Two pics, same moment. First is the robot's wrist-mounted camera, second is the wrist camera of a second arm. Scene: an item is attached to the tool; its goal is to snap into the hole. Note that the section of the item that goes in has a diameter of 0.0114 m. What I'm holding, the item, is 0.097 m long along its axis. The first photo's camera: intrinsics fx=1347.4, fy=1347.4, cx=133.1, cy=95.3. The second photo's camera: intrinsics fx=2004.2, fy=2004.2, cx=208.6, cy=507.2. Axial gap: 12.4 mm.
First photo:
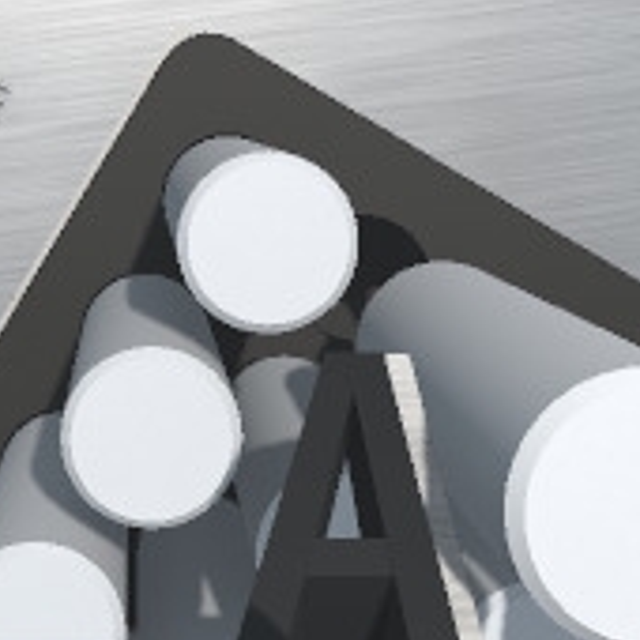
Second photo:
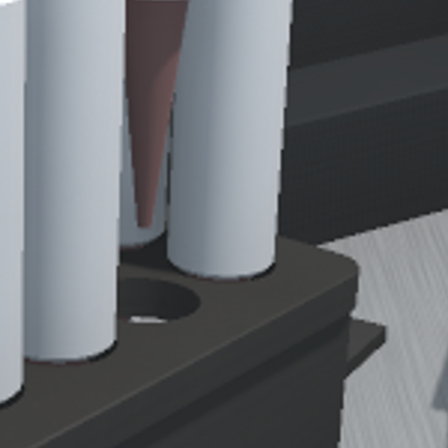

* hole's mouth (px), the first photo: [364, 281]
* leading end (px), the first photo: [375, 295]
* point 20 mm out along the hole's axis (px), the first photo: [391, 302]
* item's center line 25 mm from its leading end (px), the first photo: [414, 326]
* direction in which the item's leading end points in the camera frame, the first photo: [0.00, 0.01, 1.00]
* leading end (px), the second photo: [144, 226]
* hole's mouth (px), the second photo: [142, 299]
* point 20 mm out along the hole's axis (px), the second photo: [146, 182]
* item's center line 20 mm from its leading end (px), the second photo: [149, 104]
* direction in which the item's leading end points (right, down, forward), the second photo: [-0.05, 0.88, 0.46]
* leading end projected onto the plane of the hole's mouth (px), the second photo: [141, 298]
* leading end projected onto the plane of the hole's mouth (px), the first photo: [359, 283]

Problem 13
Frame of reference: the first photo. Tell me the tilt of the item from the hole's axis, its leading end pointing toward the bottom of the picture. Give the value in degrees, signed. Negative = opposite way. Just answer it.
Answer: 0
